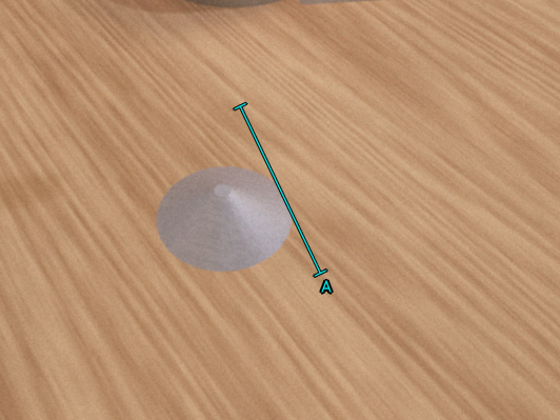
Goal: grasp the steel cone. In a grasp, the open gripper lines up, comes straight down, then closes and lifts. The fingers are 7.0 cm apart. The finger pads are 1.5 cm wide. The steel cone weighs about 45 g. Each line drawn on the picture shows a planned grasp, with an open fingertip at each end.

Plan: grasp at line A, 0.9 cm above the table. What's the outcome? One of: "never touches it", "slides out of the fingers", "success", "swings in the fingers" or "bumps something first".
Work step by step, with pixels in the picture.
Open fingertips: (240, 106) and (320, 273)
Way in: clear.
Between the pads: nothing. They close 0.2 cm short of it.
Answer: never touches it
